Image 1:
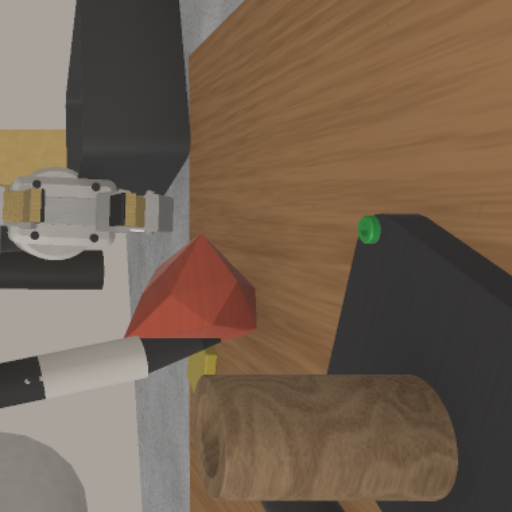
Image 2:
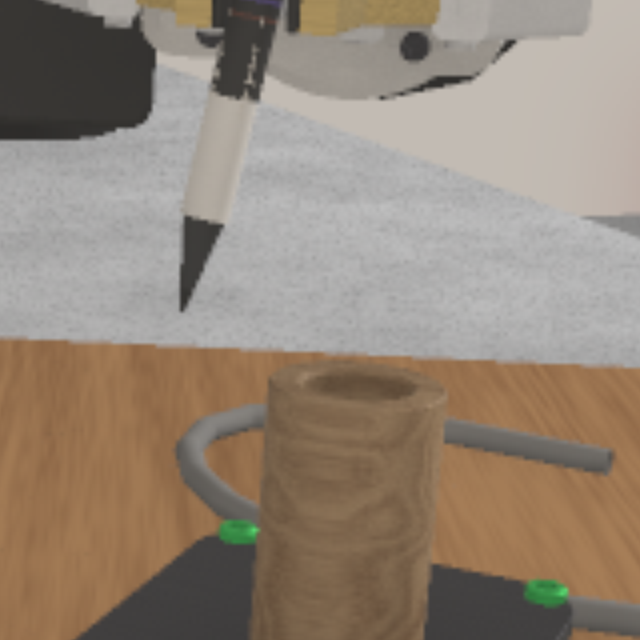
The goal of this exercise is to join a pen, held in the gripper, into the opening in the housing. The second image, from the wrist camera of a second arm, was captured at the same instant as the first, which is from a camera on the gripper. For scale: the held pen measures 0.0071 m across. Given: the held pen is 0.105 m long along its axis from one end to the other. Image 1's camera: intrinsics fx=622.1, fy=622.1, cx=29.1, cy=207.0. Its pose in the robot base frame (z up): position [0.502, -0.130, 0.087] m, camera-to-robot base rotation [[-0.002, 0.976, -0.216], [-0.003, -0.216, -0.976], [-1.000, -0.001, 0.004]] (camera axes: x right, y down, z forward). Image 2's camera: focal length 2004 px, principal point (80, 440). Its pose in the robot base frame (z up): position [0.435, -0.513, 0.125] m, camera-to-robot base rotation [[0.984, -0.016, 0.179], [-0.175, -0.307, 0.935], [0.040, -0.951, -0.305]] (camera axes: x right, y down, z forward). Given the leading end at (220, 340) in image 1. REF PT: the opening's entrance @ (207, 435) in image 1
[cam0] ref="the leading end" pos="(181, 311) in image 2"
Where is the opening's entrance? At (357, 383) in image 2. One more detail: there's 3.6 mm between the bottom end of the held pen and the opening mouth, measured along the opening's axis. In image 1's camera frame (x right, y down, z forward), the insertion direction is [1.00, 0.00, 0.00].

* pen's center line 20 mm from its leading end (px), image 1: (107, 363)
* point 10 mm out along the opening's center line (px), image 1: (158, 435)
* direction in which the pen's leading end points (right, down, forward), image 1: [0.98, -0.18, 0.08]
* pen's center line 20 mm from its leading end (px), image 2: (214, 176)
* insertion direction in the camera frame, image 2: [-0.04, 0.95, 0.31]
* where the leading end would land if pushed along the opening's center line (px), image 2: (180, 336)
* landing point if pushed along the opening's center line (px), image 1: (241, 340)

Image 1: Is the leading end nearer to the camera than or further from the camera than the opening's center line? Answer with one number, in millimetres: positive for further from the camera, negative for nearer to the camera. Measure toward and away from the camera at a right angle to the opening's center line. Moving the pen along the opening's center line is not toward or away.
-26.6

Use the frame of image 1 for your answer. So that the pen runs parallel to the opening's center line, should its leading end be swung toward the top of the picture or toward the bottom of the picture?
down

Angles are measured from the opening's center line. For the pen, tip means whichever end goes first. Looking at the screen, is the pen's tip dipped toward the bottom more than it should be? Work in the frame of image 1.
No

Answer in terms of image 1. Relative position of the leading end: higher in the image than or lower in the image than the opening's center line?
higher

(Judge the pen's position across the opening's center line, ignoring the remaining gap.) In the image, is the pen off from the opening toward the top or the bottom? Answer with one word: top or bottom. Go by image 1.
top
